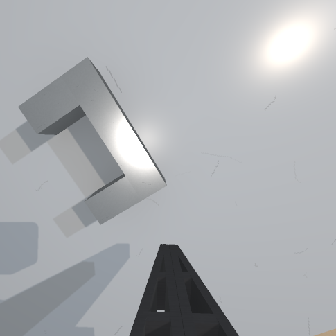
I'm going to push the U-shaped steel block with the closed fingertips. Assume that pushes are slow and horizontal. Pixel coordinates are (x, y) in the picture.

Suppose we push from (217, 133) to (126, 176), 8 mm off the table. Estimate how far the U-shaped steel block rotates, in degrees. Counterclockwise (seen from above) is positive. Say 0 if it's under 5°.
-28
